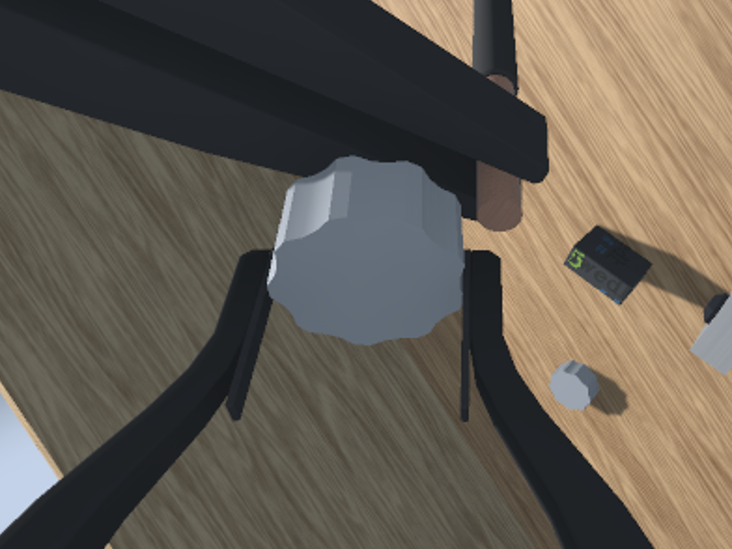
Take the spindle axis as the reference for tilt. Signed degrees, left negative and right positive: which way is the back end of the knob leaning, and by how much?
+4°

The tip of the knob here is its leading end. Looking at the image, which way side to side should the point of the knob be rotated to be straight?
Right

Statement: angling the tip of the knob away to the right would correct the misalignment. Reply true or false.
true

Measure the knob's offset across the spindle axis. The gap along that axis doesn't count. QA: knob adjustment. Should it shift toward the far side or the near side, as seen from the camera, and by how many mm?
Near side, 2.9 mm

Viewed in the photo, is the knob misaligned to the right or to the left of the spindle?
Left
